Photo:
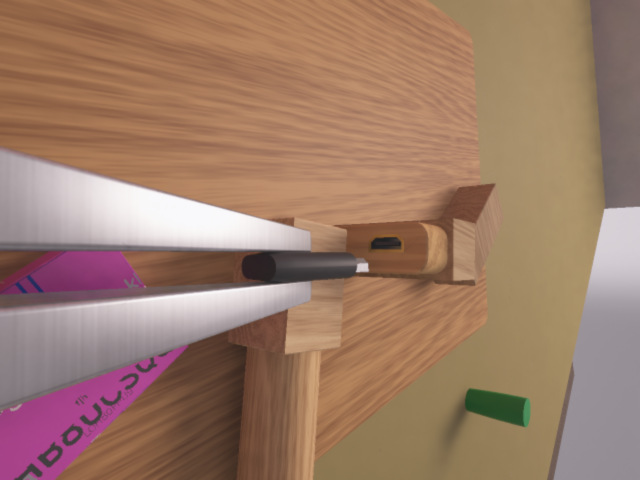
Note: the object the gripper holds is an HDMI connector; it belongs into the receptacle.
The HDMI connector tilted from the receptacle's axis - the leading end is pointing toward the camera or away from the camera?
Toward

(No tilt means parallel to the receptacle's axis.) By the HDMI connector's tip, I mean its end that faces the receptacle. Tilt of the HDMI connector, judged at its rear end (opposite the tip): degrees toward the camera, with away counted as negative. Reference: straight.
-3°

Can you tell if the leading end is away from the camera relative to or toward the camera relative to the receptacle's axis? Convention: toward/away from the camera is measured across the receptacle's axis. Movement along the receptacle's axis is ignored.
Toward

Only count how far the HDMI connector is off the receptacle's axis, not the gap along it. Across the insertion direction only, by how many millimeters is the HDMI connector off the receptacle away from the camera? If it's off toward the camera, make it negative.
-4.1 mm

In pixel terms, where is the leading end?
(352, 264)

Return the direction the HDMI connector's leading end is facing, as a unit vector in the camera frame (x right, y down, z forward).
[0.68, 0.01, 0.73]

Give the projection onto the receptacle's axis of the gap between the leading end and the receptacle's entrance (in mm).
28.7

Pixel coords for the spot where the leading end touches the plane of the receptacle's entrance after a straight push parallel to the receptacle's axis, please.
(393, 264)

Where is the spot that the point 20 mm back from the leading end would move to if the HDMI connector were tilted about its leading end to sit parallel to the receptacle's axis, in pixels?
(316, 264)

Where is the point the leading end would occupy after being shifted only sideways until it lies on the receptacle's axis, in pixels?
(344, 239)
